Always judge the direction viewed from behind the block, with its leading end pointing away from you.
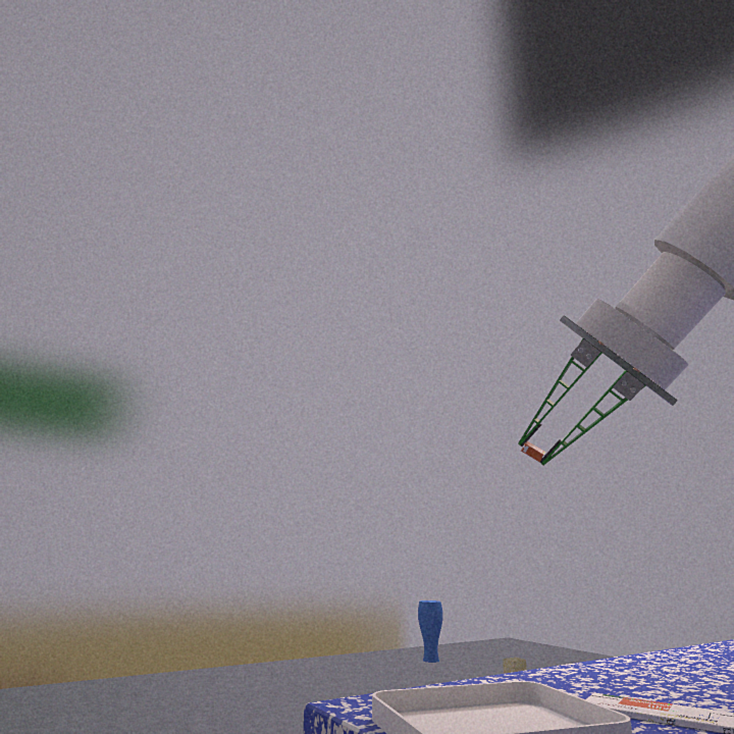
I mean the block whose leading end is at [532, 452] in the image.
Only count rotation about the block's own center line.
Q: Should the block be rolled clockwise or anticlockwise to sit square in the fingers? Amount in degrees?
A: anticlockwise, 10°
